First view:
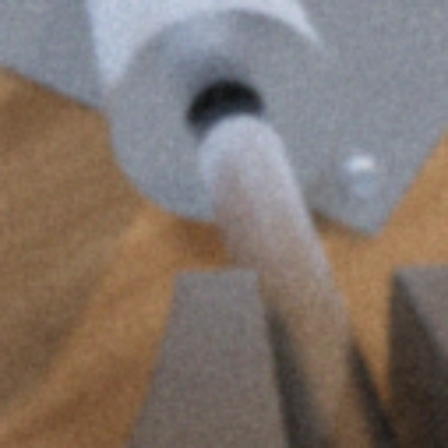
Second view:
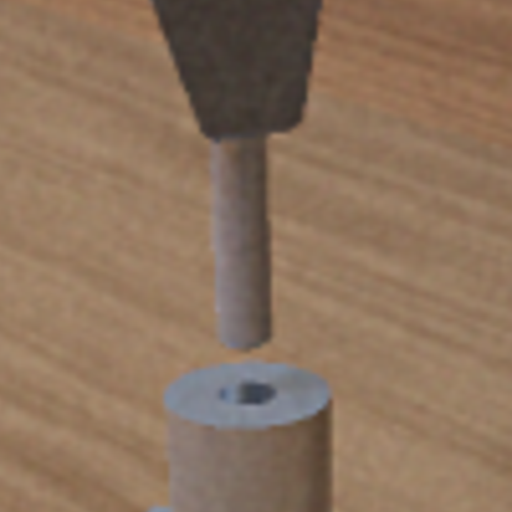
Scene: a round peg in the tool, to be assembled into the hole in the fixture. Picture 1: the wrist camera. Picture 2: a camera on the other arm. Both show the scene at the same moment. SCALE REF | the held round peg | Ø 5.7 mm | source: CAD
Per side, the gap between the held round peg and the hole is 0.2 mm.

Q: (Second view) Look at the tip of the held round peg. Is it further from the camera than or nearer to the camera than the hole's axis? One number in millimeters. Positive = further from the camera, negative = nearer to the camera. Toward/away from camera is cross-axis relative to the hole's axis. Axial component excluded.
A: +0.1
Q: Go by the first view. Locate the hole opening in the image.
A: [226, 117]
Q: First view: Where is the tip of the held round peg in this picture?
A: [239, 150]
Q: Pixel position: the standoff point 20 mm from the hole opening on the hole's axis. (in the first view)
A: [272, 250]
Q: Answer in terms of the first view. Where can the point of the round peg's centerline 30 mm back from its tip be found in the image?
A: [323, 397]
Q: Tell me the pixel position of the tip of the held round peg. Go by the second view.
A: [245, 341]
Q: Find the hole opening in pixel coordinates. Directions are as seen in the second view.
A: [247, 393]
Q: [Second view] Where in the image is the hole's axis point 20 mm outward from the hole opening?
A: [241, 206]
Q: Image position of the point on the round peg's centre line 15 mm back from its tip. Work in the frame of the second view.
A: [240, 198]
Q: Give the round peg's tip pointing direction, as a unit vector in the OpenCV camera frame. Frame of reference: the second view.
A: [-0.01, 0.90, 0.44]
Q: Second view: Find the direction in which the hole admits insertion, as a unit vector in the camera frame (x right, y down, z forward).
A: [-0.01, 0.90, 0.44]
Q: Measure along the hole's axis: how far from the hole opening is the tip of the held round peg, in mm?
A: 5.8 mm
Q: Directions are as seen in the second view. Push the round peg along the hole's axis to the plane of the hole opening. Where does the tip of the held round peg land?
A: [247, 393]
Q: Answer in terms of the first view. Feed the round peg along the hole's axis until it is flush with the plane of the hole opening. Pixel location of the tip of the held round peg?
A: [227, 116]
